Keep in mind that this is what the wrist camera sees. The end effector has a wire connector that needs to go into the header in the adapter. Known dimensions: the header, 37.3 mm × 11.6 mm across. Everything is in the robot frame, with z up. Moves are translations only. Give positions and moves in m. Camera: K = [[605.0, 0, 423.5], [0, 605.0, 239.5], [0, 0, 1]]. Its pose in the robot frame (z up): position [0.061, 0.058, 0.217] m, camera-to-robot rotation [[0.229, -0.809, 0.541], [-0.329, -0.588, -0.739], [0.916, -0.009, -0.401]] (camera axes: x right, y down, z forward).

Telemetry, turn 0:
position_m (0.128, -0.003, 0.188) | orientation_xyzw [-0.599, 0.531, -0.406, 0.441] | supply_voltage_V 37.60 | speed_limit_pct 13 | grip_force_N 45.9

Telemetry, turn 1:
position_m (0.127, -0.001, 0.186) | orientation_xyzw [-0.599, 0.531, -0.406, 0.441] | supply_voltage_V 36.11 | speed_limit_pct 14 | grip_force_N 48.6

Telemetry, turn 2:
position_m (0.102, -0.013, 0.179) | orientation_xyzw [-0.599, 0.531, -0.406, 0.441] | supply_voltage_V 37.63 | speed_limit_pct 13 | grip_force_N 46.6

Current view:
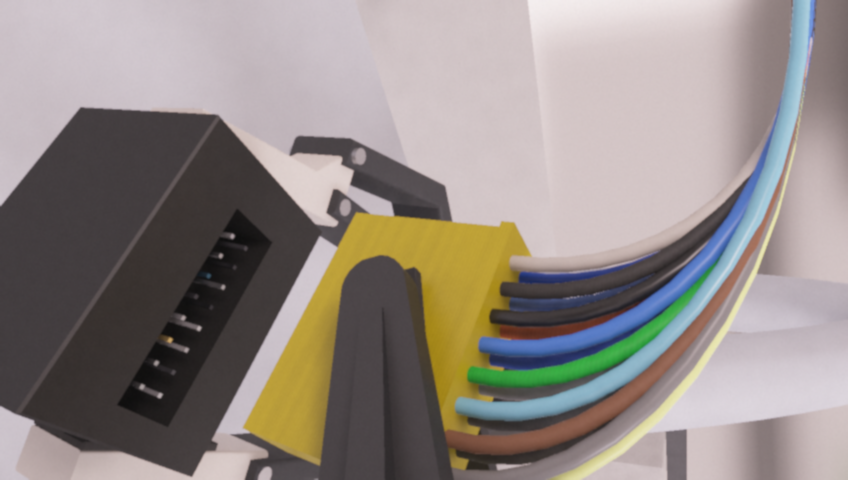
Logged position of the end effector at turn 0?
(0.128, -0.003, 0.188)
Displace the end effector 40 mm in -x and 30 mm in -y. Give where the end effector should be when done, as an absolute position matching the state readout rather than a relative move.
(0.062, -0.043, 0.179)
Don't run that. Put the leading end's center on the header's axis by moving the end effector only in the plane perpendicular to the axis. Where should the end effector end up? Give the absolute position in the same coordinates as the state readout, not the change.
(0.099, -0.013, 0.178)
